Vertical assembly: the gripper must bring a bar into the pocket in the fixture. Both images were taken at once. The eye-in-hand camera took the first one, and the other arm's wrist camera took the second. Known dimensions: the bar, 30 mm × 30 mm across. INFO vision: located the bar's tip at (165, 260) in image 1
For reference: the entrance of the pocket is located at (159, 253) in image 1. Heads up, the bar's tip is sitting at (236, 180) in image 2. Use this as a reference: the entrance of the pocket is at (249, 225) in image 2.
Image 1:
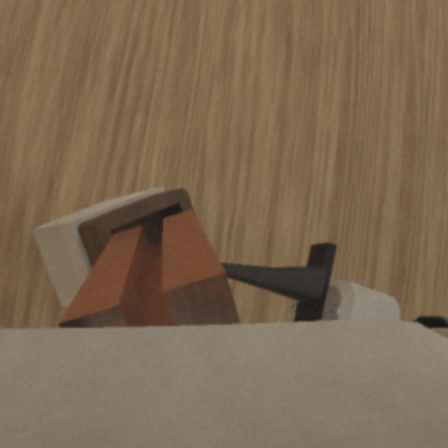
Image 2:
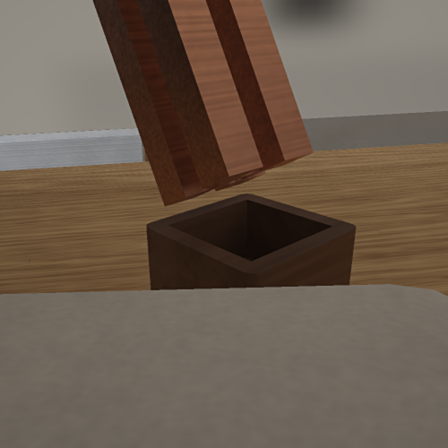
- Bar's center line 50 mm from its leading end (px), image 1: (165, 295)
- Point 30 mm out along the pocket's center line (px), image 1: (197, 254)
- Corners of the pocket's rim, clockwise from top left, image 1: (110, 230), (179, 202), (204, 275), (138, 306)
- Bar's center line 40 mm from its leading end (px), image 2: (187, 39)
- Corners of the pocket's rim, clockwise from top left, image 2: (167, 225), (247, 199), (332, 226), (251, 261)
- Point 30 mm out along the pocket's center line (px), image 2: (251, 114)
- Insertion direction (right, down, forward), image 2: [0.03, 0.92, 0.40]
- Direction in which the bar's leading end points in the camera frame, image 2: [0.33, 0.94, 0.02]
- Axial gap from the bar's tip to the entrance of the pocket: 12 mm
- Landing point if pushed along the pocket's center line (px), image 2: (236, 222)
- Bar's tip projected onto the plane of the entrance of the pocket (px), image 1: (151, 259)

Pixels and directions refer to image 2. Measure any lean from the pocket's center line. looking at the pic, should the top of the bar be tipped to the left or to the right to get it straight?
right

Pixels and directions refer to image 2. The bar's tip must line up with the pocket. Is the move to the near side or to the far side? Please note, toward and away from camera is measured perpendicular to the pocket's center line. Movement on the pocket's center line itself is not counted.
Near side

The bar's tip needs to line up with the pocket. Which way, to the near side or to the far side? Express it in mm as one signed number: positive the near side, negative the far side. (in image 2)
2

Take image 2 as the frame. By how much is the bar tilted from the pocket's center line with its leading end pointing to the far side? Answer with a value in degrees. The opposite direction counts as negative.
-20.3

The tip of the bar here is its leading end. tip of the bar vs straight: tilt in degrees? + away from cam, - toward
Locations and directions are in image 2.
-20.3°

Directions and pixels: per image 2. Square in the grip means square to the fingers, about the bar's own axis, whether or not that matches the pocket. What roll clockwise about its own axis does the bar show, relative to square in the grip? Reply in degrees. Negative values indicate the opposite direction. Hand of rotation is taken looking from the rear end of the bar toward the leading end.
-16.2
